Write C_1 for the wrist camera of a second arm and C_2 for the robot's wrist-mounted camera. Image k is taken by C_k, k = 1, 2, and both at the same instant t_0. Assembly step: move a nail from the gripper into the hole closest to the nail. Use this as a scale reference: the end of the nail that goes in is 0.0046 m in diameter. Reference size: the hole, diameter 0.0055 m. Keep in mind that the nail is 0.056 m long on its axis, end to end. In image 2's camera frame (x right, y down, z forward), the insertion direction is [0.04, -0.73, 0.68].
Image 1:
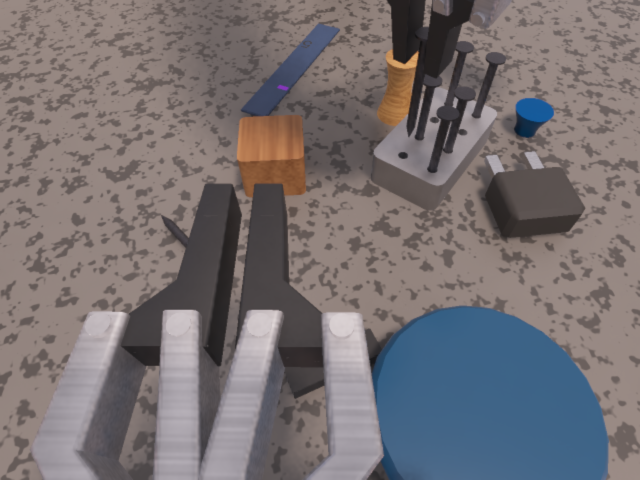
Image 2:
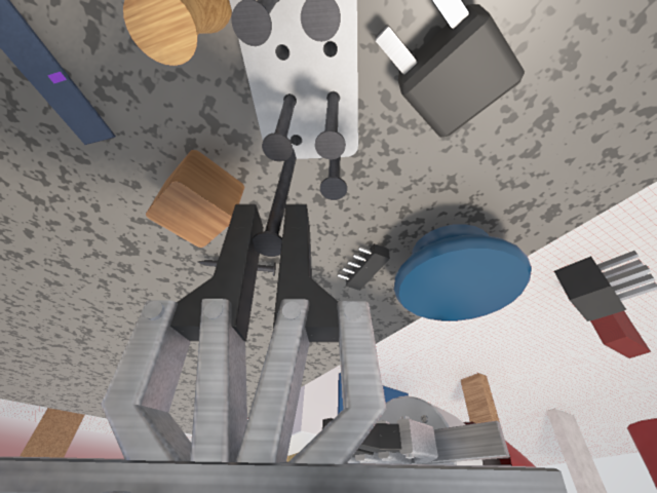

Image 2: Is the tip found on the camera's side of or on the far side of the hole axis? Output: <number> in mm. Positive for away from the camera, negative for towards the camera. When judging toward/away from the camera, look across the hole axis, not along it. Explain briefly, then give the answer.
Image 2: tip at [293, 148], hole at [296, 140]
Image 1: tip at [408, 136], hole at [403, 155]
Let g be the gap along the axis, d the offset away from image 2's camera, and s the offset to the right in image 2
s ≈ -0.6 mm
In image 2 it looks 3.7 mm out along the axis: 0.5 g + 0.86 d = 3.7
In image 1 it looks 9.7 mm out along the axis: 0.73 g - 0.51 d - 0.46 s = 9.7
Solving: g = 11.3 mm, d = -2.3 mm
So: -2.3

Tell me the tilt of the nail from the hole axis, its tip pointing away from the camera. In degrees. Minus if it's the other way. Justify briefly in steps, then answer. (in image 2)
Tip at [293, 148]
50 mm back along its center line: [271, 232]
If it were straight, that would be at [275, 233]
The difference has a component of 0.5 px towards the camera
At about 2.22 px/mm, that's 0.5 / 2.22 = 0.2 mm
Its tail end leans asin(0.2 / 50) = 0° that way
So: 0

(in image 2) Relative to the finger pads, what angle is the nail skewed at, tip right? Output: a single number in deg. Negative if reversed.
2

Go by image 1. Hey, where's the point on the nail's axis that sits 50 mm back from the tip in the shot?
[425, 45]

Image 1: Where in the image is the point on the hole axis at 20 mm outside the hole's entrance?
[408, 126]

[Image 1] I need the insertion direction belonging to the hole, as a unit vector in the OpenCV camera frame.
[0.01, 0.57, 0.82]

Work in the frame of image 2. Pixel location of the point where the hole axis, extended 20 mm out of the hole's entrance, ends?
[291, 165]

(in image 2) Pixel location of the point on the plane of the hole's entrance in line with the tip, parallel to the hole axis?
[296, 135]

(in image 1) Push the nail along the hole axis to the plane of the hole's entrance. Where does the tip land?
[405, 153]

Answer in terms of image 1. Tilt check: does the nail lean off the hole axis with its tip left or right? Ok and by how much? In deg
right, 1°

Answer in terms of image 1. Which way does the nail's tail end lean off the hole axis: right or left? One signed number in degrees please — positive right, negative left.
-1
